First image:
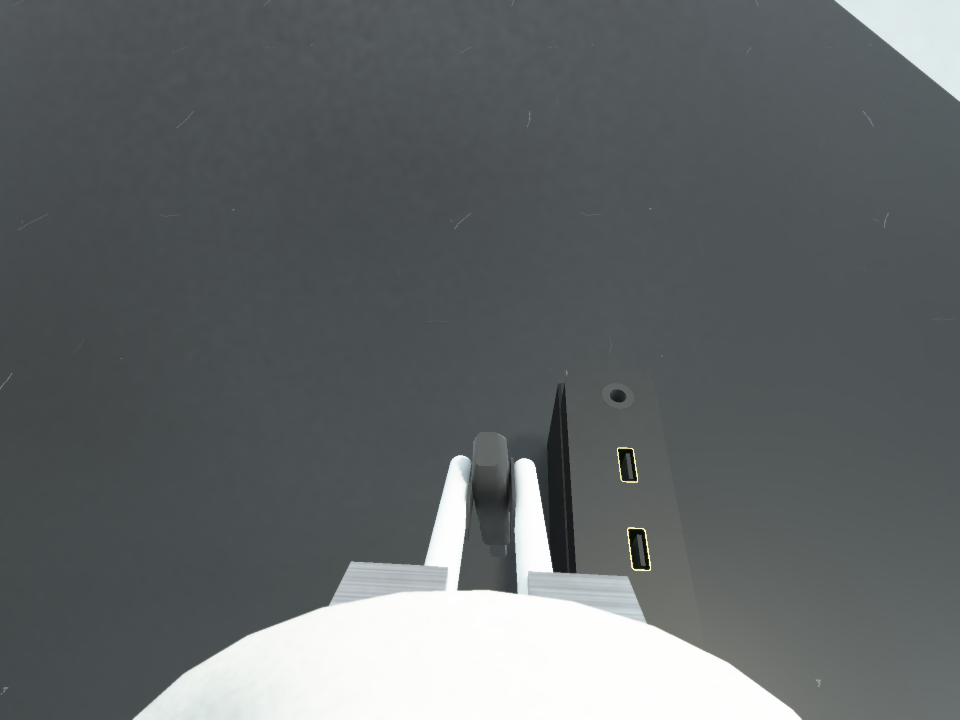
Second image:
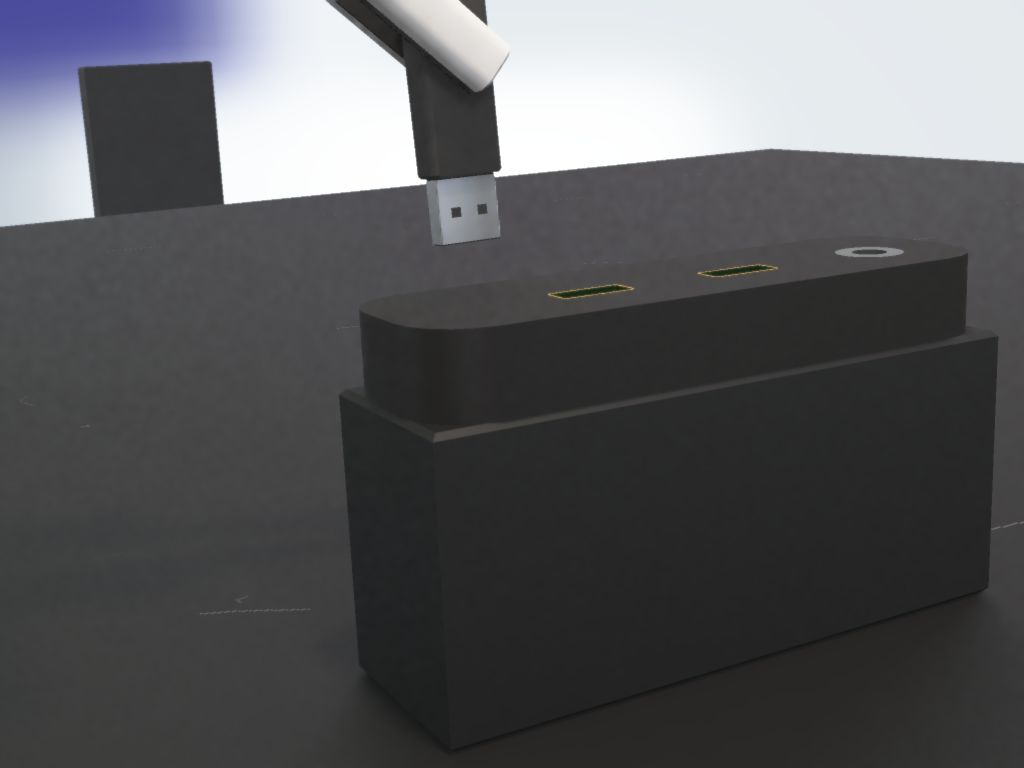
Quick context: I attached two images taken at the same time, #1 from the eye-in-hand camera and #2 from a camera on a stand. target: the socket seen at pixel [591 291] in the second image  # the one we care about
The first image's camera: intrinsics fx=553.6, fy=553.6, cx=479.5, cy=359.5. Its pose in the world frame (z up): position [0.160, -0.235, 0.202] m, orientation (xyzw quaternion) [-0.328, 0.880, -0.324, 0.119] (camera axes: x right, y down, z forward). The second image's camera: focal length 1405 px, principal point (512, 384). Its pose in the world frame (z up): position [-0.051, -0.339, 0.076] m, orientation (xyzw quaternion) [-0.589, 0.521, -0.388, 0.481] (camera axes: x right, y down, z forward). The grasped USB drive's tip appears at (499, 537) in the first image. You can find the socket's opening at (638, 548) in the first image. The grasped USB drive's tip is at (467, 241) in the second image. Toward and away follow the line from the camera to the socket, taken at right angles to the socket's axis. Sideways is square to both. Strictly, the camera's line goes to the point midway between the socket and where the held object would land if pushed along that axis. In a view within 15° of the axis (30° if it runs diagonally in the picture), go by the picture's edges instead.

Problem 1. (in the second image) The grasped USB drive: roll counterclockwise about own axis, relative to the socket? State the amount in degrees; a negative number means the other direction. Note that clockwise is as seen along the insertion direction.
0

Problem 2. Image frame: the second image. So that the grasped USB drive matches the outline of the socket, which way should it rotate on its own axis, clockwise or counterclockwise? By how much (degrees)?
0°

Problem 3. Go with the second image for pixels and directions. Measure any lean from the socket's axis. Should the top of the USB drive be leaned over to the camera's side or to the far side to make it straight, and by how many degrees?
To the camera's side, 4 degrees.

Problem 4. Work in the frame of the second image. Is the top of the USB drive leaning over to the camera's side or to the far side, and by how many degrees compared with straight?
To the far side, 4 degrees.

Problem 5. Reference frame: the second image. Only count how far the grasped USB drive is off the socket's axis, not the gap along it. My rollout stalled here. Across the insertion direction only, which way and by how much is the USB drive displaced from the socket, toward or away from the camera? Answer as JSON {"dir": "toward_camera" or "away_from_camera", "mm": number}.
{"dir": "away_from_camera", "mm": 37}

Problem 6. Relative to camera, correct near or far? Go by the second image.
Near
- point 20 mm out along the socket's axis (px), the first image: (654, 520)
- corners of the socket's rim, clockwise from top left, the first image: (627, 528), (644, 529), (650, 570), (633, 569)
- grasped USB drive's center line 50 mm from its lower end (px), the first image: (488, 453)
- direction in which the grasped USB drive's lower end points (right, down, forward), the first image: [0.08, 0.63, 0.77]
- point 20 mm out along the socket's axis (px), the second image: (587, 163)
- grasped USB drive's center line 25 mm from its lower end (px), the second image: (452, 103)
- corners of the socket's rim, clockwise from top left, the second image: (548, 294), (615, 285), (633, 289), (565, 298)
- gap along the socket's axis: 4 mm
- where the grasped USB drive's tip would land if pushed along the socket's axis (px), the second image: (468, 261)
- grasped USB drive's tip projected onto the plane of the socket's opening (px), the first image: (499, 541)

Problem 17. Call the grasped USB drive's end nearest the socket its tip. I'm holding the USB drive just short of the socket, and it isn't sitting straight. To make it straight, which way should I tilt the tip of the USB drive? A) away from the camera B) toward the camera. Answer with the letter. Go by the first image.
B
